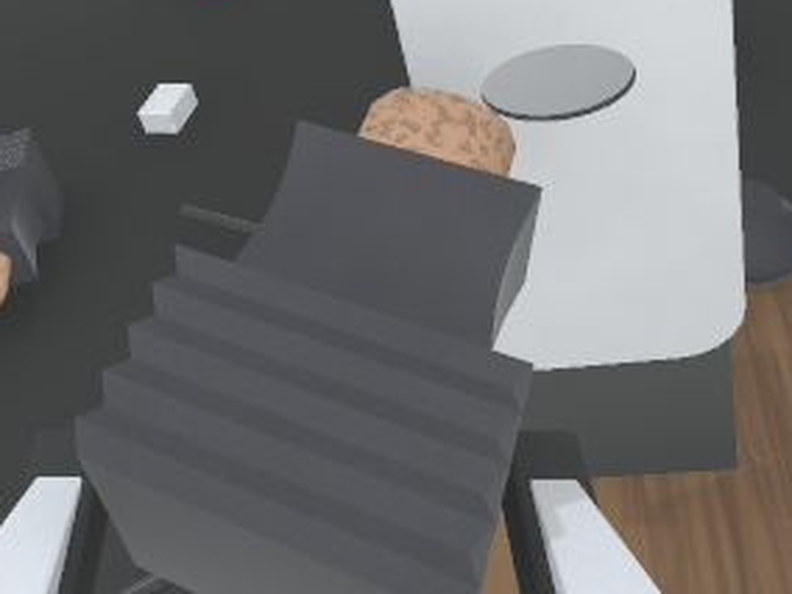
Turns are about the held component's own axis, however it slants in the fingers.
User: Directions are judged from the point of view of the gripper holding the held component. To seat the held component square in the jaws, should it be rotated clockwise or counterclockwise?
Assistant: clockwise
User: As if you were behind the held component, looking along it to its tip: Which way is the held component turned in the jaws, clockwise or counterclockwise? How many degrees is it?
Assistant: counterclockwise, 3°
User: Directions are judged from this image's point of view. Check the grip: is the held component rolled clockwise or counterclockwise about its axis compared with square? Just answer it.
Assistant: counterclockwise
